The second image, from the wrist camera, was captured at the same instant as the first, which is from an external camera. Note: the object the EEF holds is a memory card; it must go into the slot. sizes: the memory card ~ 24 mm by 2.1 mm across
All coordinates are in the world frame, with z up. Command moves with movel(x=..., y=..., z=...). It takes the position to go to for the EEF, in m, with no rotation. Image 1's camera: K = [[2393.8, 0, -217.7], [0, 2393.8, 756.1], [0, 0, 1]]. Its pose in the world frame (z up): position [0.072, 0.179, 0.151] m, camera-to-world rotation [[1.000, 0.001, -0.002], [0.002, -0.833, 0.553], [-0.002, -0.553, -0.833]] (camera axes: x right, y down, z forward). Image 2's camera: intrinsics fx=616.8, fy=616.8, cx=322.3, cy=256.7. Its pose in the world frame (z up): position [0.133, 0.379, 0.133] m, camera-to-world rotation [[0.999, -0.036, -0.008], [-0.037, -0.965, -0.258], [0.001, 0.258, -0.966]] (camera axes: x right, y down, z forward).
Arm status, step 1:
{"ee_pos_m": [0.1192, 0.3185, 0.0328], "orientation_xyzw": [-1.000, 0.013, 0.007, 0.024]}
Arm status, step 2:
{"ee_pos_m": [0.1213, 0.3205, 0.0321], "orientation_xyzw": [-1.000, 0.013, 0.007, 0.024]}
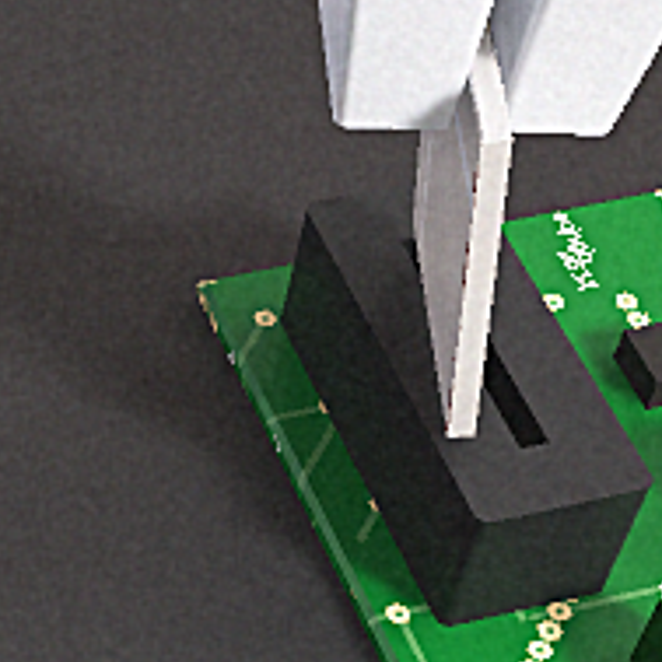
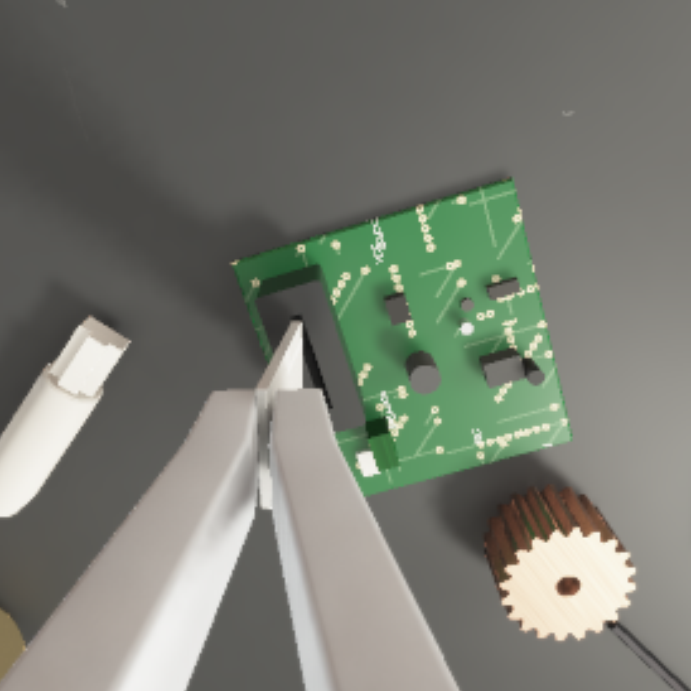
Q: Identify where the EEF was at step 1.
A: [0.1192, 0.3185, 0.0328]
